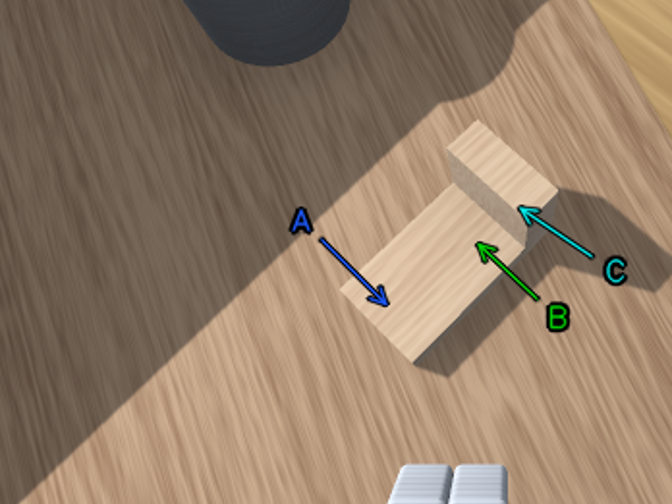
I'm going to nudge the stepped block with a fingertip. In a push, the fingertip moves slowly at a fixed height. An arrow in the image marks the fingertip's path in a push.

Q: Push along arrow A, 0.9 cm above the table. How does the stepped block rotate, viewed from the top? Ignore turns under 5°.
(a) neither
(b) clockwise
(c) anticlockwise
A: c
